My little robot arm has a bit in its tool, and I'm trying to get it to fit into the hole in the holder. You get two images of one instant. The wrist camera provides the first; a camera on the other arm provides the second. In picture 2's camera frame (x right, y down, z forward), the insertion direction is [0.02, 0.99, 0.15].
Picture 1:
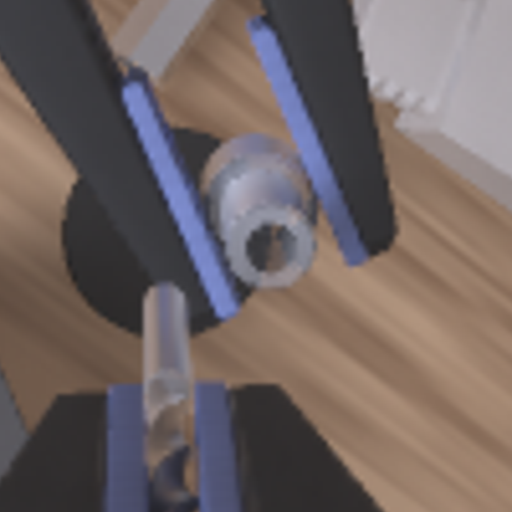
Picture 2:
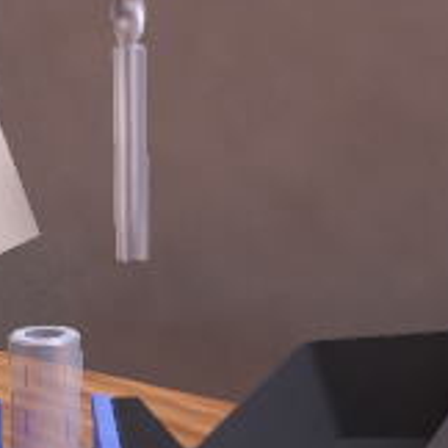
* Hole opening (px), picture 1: (271, 247)
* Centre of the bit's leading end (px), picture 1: (164, 303)
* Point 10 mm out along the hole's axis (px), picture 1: (280, 279)
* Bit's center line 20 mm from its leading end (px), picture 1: (168, 381)
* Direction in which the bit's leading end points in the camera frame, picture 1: [-0.01, -0.19, 0.98]
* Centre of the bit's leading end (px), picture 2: (132, 260)
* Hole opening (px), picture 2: (44, 333)
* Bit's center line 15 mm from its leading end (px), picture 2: (130, 121)
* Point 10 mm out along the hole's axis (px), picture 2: (42, 243)
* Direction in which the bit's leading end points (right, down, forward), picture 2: [0.02, 0.99, 0.15]
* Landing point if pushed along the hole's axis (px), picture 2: (133, 333)
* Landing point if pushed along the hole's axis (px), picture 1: (163, 276)

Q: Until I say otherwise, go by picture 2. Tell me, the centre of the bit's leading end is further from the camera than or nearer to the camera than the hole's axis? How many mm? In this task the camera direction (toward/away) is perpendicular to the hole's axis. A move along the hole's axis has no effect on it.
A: 0.9 mm nearer

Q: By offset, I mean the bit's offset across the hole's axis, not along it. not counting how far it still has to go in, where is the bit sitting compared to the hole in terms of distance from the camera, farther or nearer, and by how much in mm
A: nearer, 0.9 mm
